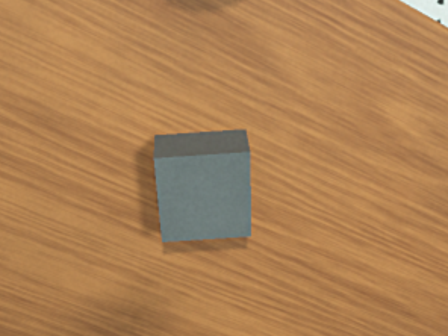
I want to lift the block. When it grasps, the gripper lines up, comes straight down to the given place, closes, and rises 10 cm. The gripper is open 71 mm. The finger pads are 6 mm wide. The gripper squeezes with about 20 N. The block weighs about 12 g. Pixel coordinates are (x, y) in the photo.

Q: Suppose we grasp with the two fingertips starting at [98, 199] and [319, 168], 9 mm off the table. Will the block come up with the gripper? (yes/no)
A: yes
